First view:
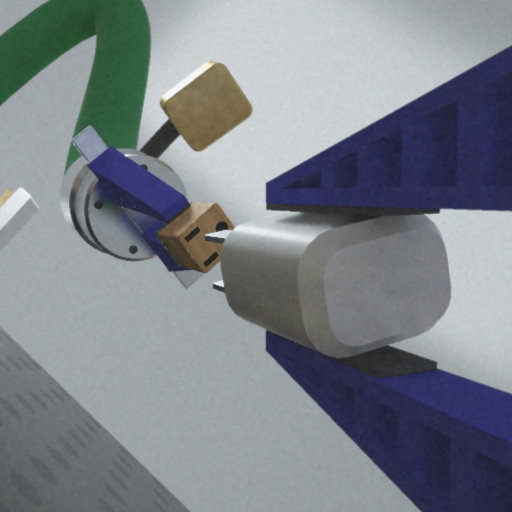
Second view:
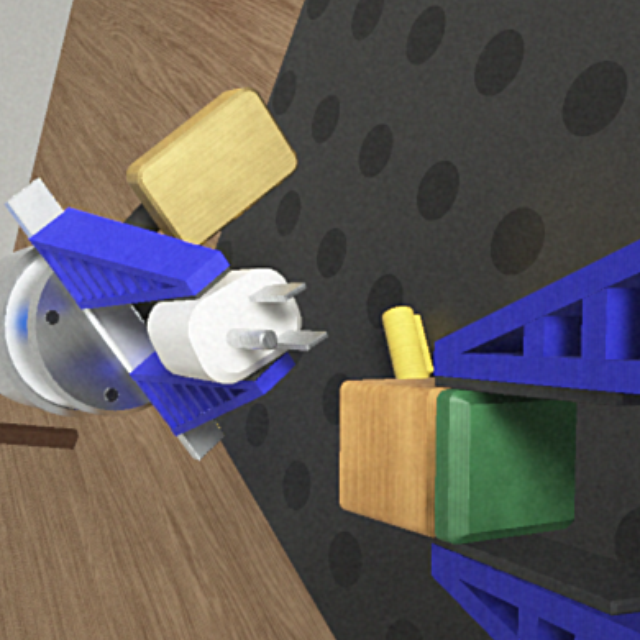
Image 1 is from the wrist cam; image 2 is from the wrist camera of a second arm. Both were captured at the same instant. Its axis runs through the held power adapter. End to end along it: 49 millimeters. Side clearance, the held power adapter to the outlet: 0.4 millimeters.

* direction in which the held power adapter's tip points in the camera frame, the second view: [0.38, 0.08, -0.92]
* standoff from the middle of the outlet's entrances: 59 mm
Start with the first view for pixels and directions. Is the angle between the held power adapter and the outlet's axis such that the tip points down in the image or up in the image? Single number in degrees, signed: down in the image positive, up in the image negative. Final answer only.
0
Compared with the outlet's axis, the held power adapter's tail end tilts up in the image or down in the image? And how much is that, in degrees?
0°
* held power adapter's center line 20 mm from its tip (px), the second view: [246, 325]
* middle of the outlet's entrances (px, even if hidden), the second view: [396, 441]
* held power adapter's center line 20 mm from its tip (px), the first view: [283, 264]
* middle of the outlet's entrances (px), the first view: [211, 238]
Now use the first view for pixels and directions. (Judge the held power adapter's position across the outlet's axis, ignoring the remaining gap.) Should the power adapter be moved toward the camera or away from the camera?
away from the camera
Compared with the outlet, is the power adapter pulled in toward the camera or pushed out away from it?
Pulled in
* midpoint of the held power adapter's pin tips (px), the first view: [236, 254]
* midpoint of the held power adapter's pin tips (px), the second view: [290, 327]
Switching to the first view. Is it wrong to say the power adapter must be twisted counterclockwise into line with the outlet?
No
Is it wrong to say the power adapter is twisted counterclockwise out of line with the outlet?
Yes
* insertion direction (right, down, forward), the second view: [0.40, 0.05, -0.92]
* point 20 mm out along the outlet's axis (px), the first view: [240, 243]
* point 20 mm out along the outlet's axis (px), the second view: [319, 427]
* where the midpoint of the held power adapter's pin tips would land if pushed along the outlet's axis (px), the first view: [148, 236]
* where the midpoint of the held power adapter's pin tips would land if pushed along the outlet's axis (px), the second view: [494, 326]
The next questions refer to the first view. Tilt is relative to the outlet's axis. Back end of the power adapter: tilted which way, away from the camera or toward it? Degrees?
Toward the camera, 2°
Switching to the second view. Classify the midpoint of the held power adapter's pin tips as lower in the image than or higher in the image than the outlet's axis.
higher
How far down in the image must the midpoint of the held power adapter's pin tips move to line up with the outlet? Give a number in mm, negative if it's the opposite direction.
19
